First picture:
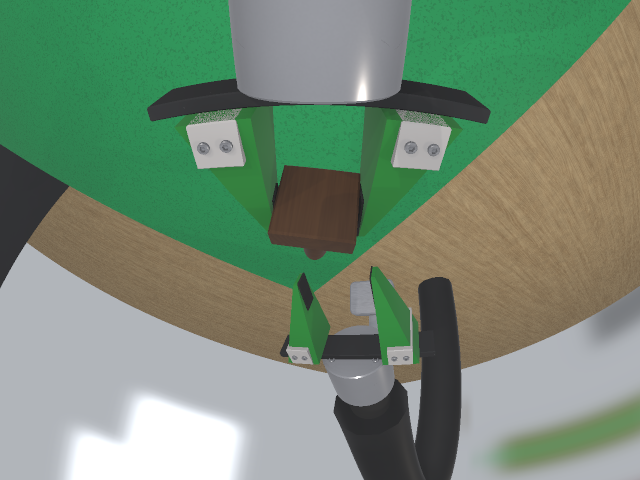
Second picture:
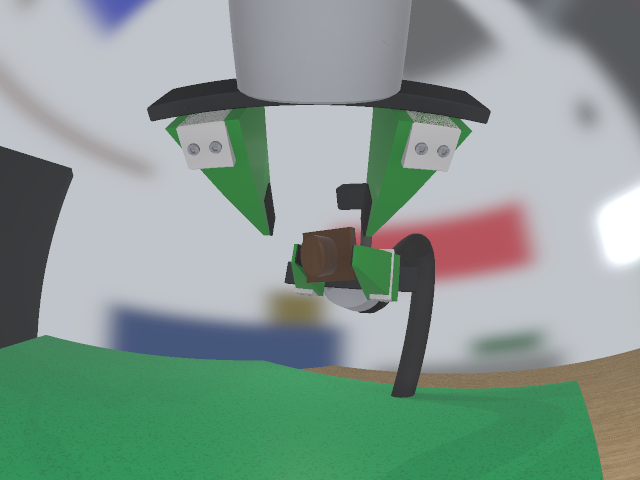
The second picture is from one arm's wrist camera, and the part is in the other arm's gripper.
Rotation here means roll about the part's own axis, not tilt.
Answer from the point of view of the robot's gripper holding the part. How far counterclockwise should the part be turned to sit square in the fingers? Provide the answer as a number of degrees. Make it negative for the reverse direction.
7.1
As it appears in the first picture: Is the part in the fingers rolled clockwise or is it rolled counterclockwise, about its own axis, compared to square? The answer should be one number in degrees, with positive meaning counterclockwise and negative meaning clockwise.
-7.1
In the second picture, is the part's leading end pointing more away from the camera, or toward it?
Toward
